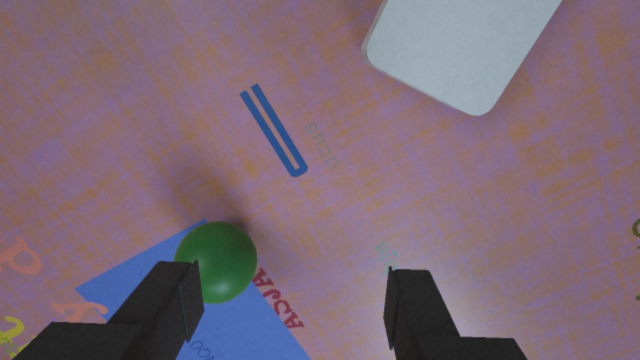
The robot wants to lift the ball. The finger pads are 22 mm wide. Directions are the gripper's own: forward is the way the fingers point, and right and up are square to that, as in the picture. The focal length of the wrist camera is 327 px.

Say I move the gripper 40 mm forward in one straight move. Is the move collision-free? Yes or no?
No

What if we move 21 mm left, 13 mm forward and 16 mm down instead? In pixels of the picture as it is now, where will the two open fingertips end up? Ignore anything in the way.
(164, 296) and (323, 301)

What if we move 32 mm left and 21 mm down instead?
(123, 329) and (294, 336)

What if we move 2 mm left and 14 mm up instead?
(191, 250) and (383, 256)

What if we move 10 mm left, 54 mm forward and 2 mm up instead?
(220, 211) and (347, 215)

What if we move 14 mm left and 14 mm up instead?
(154, 249) and (346, 255)

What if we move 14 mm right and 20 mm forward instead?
(254, 255) and (413, 260)

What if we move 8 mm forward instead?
(209, 271) and (382, 277)
